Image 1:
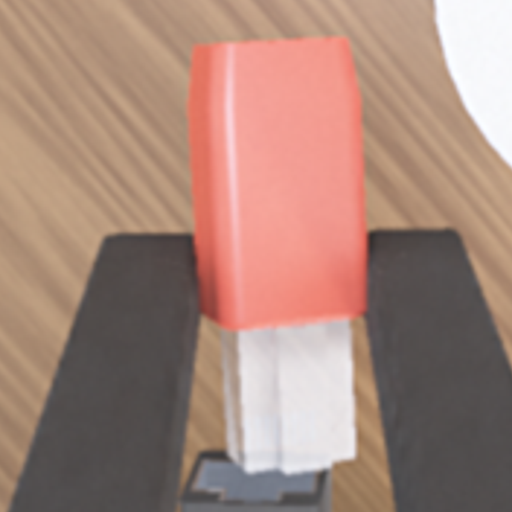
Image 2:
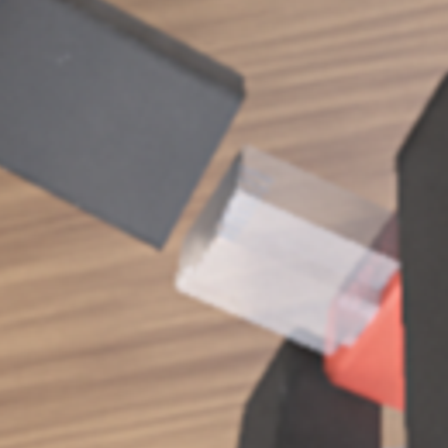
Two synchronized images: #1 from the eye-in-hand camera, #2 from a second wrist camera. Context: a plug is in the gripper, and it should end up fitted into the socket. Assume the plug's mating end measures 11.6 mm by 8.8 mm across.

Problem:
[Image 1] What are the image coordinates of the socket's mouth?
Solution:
(257, 476)
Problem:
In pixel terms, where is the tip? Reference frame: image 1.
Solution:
(291, 458)
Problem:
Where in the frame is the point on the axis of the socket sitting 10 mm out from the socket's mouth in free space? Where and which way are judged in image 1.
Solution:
(254, 387)
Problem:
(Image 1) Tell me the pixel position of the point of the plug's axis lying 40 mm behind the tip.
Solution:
(271, 67)
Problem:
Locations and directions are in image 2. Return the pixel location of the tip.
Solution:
(209, 216)
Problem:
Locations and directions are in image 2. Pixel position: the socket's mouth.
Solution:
(203, 160)
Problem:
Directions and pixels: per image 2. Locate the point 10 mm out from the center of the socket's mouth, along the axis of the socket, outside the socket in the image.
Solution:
(309, 216)
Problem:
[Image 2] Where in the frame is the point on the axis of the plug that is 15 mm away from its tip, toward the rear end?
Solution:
(367, 286)
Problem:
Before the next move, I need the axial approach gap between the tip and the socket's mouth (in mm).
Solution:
2.6 mm
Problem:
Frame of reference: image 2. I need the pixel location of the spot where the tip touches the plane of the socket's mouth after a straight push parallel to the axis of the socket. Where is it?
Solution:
(181, 201)
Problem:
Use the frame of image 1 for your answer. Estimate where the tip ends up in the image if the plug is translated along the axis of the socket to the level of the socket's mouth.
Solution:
(292, 480)
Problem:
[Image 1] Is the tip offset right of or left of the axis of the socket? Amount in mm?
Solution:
Right, 3.6 mm
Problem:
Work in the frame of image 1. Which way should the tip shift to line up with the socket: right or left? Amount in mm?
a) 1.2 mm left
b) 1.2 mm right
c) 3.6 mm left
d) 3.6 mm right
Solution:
c
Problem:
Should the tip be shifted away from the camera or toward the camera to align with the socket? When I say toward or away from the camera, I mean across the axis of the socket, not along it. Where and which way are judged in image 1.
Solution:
Away
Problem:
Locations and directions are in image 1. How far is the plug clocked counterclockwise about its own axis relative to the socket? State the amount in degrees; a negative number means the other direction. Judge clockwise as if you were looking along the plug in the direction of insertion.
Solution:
24
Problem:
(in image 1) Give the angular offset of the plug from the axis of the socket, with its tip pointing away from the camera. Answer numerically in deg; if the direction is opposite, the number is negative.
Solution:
-7
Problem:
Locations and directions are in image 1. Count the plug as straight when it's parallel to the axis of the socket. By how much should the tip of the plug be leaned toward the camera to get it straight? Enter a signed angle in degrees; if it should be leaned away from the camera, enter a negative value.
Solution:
-7°
